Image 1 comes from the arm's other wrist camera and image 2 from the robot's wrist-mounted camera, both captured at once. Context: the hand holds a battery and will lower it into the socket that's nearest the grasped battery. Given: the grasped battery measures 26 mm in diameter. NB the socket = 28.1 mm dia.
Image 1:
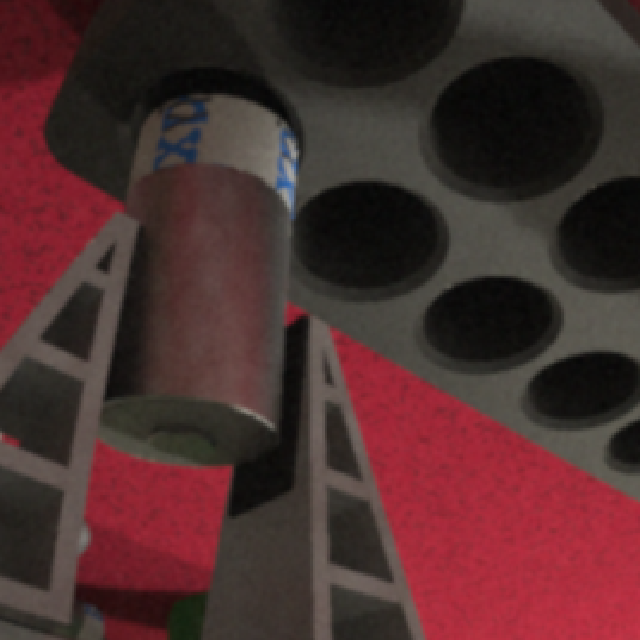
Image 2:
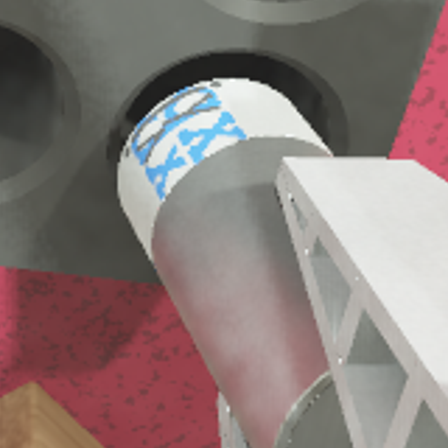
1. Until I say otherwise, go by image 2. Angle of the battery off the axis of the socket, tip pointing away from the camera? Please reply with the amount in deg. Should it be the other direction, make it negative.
2

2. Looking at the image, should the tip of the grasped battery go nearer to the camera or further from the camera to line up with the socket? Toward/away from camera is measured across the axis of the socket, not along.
Further

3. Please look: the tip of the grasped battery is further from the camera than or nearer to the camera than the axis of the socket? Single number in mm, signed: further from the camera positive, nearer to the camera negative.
-1.3
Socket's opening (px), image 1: [210, 142]
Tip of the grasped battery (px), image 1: [218, 148]
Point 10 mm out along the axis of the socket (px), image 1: [203, 180]
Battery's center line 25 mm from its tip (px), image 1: [199, 277]
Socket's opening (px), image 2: [227, 147]
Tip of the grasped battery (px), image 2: [212, 164]
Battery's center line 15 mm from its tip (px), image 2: [257, 232]
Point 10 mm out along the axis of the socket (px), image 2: [241, 196]
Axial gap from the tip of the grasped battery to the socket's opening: 4.2 mm
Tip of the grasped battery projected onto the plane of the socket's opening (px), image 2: [206, 144]
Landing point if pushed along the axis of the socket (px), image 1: [220, 133]
